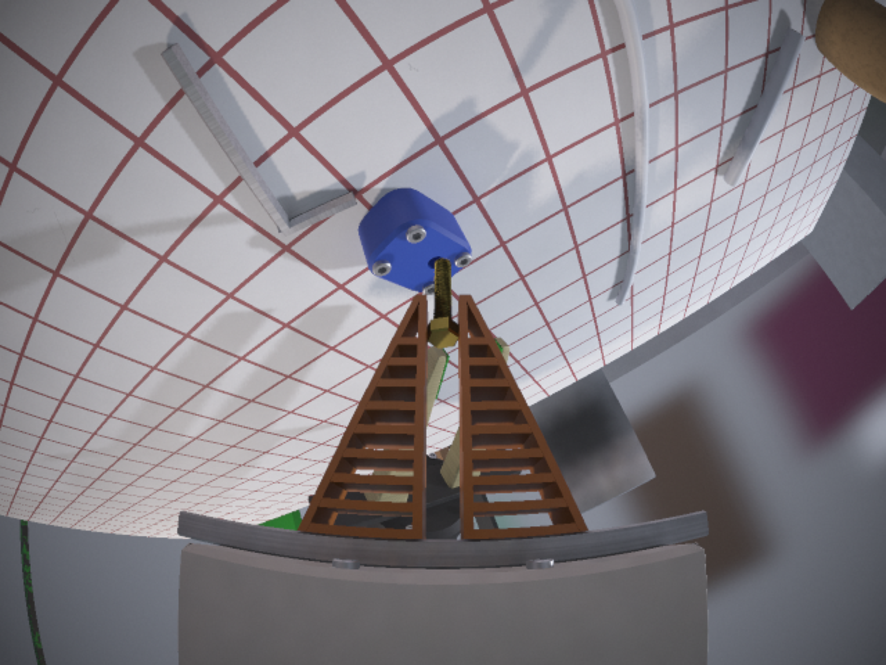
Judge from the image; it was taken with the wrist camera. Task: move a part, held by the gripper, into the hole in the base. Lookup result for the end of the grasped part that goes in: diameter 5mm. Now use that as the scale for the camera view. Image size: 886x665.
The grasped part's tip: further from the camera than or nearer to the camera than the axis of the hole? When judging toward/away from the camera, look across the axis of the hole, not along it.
nearer
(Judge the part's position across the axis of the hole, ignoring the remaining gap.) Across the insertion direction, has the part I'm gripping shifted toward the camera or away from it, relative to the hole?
It has shifted toward the camera.
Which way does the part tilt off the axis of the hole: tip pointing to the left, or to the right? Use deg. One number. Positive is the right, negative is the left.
16
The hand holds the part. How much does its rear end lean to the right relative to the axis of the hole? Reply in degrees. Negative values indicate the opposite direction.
-16
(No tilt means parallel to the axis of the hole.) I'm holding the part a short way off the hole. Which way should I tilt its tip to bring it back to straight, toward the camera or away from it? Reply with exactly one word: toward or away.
toward
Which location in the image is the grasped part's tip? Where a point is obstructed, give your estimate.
[442, 263]
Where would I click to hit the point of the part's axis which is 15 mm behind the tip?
[442, 300]
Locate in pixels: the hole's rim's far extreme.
[438, 267]
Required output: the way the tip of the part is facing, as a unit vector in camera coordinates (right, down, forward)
[0.00, -0.78, 0.62]
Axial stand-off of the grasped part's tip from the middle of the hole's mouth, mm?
11.0 mm
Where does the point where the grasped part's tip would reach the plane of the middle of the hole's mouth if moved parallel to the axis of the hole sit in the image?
[431, 239]
